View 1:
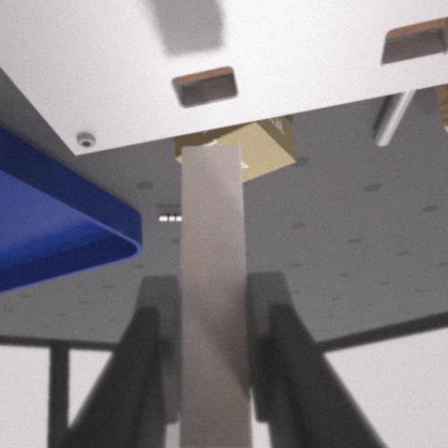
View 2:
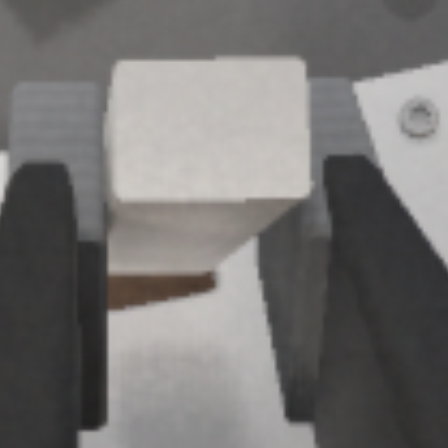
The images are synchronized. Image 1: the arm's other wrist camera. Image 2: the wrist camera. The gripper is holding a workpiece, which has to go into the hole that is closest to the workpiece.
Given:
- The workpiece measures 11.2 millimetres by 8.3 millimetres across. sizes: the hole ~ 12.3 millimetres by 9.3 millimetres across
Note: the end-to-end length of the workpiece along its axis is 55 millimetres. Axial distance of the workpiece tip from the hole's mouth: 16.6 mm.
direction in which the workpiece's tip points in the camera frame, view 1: [0.01, -0.94, 0.35]
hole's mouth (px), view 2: [152, 257]
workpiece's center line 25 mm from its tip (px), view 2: [172, 195]
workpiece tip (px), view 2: [152, 229]
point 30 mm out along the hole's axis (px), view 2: [156, 198]
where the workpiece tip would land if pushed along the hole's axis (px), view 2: [150, 259]
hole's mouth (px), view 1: [205, 88]
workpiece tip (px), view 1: [211, 158]
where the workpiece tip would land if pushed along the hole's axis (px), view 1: [206, 87]
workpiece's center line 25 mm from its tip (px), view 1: [213, 275]
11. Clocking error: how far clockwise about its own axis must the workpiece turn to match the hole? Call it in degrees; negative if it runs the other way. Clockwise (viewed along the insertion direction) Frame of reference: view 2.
-10
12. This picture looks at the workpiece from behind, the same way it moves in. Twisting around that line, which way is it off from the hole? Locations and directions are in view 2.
Clockwise.
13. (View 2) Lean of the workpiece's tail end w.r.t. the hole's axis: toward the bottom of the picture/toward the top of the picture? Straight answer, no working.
down
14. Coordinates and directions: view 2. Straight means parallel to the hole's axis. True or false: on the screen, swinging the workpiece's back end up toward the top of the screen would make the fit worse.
False
